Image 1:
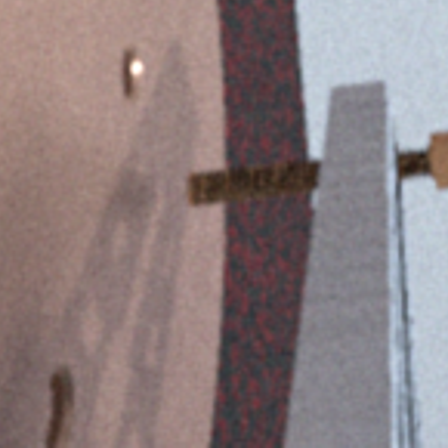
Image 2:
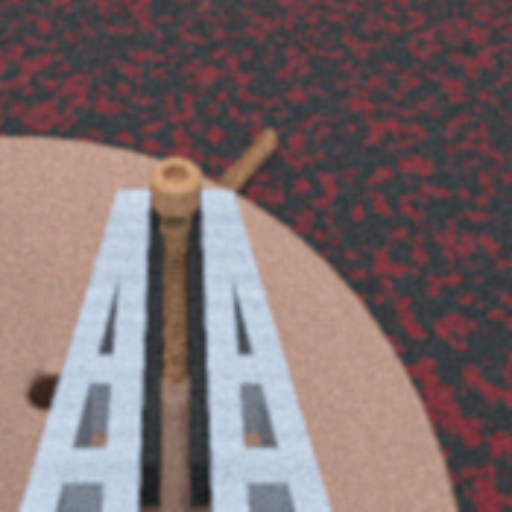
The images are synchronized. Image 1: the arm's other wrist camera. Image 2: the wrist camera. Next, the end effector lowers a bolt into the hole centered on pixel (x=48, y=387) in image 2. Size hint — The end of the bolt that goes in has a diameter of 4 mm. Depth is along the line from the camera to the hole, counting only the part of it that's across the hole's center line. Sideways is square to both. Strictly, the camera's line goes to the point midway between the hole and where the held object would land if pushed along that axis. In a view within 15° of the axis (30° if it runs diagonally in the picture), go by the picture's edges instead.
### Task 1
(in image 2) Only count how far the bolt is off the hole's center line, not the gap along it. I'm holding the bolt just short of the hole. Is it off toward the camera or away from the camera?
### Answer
It's off toward the camera.

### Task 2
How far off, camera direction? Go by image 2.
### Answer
2.2 mm too close to the camera.

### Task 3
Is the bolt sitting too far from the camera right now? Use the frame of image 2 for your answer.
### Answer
No

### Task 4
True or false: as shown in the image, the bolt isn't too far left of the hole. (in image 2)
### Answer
True

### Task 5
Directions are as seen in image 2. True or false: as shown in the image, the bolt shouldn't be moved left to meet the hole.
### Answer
False
